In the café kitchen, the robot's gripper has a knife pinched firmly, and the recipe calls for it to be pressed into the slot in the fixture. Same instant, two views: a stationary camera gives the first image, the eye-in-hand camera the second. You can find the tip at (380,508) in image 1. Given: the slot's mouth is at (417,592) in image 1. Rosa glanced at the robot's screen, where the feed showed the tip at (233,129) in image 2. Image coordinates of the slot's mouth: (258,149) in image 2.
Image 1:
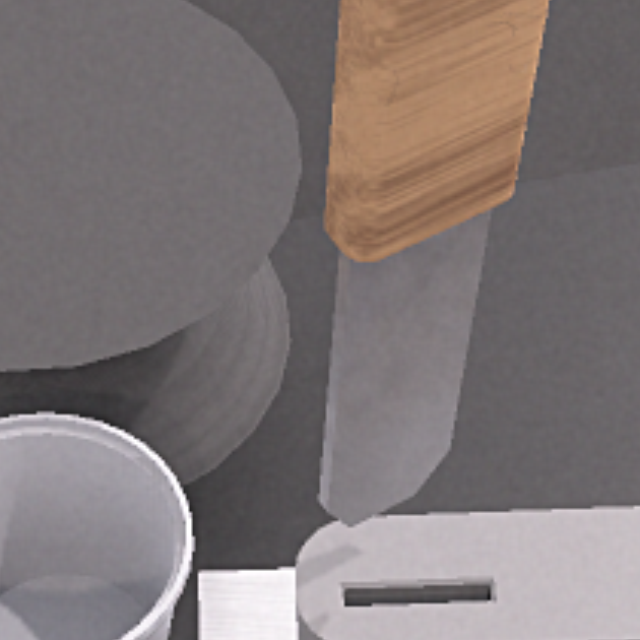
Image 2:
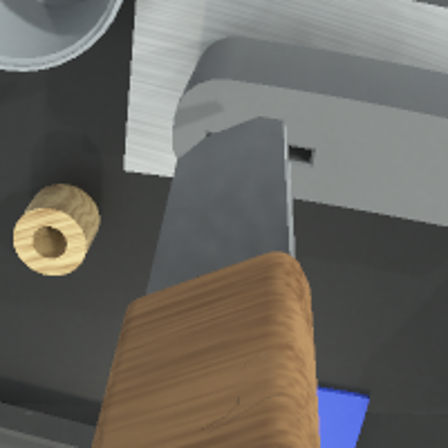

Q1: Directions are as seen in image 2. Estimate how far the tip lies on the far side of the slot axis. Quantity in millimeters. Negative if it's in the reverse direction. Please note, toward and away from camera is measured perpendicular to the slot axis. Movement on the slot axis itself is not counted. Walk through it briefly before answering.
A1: Image 2: tip at (233,129), slot at (258,149)
Image 1: tip at (380,508), slot at (417,592)
Let g be the gap along the axis, d the offset away from image 2's camera, and s the offset to the right in image 2
s ≈ -5.4 mm
In image 2 it looks -2.8 mm out along the axis: 0.36 g + 0.93 d + 0.04 s = -2.8
In image 1 it looks 11.2 mm out along the axis: 0.55 g - 0.84 d + 0.05 s = 11.2
Solving: g = 10.4 mm, d = -6.8 mm
Final answer: -6.8
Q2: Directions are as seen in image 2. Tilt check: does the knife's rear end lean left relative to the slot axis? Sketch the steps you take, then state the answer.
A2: Tip at (233,129)
50 mm back along its center line: (220,265)
If it were straight, that would be at (199,258)
The difference has a component of 21.2 px right
At about 7.69 px/mm, that's 21.2 / 7.69 = 2.8 mm
Its rear end leans asin(2.8 / 50) = 3° that way, so its tip points left
Final answer: no
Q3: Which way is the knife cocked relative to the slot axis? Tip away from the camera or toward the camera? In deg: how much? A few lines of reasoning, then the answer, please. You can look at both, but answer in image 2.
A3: If it were straight, the knife would be seen about 20° from end-on
It's seen about 21° from end-on
Its rear end leans 21 - 20 = 1° away from the camera, so its tip points toward the camera
Final answer: 1 degree toward
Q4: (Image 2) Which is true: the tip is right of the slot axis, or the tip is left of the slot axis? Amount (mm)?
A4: 5.4 mm left
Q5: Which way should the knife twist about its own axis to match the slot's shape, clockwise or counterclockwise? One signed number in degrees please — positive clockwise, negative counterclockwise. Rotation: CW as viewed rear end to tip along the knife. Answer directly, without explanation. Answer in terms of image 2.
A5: +30
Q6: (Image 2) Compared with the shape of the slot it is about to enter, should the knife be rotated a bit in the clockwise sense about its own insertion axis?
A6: Yes
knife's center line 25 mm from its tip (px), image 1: (395,396)
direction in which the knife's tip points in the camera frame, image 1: [-0.08, 0.46, 0.88]
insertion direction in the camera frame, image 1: [-0.03, 0.47, 0.88]
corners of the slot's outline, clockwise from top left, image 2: (206,134), (312,150), (309,164), (204,148)
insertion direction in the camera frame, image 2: [0.15, -0.62, 0.77]
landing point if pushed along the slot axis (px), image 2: (237,111)
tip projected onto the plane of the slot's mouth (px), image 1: (378,551)
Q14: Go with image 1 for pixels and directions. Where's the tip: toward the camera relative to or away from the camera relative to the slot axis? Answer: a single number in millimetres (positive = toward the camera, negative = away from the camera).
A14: -6.6
